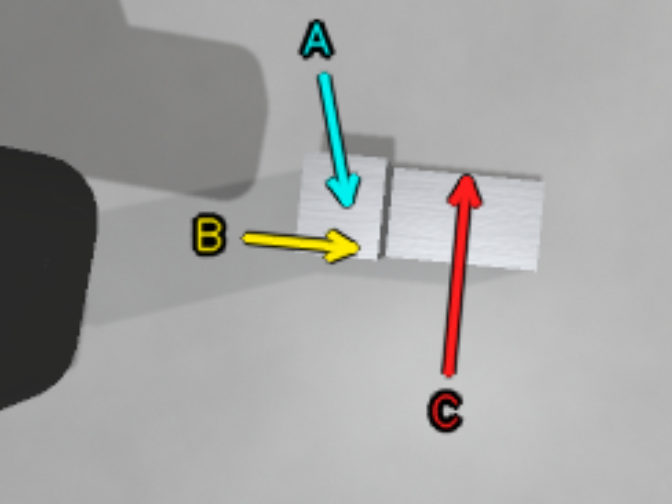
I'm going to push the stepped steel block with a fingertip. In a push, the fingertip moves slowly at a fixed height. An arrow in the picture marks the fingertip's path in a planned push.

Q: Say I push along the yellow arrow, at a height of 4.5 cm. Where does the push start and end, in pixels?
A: From (247, 238) to (352, 248)

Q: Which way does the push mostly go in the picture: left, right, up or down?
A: right

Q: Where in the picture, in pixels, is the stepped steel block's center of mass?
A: (392, 212)

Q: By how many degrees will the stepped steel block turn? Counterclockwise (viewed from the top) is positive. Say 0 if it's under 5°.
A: 17
